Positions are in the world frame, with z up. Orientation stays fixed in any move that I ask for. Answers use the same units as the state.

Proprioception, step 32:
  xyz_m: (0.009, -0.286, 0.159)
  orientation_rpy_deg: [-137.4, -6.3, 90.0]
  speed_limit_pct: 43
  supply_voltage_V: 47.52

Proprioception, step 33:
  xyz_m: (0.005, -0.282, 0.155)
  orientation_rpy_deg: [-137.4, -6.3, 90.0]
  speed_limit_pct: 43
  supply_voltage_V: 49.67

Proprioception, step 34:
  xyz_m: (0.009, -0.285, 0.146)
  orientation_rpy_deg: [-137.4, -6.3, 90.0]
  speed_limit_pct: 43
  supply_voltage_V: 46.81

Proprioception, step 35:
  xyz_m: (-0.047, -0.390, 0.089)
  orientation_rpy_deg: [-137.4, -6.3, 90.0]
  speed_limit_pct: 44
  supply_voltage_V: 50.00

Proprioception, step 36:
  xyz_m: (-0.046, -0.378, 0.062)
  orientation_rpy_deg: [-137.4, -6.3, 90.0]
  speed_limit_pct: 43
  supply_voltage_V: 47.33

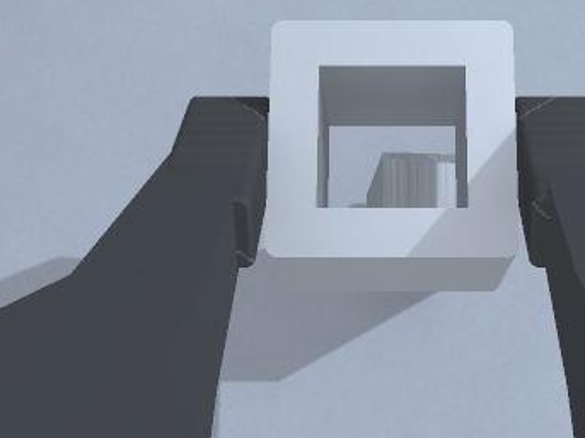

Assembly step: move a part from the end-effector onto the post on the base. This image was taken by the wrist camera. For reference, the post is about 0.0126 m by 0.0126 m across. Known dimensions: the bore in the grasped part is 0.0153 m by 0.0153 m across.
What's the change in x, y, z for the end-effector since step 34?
(-0.055, -0.093, -0.084)
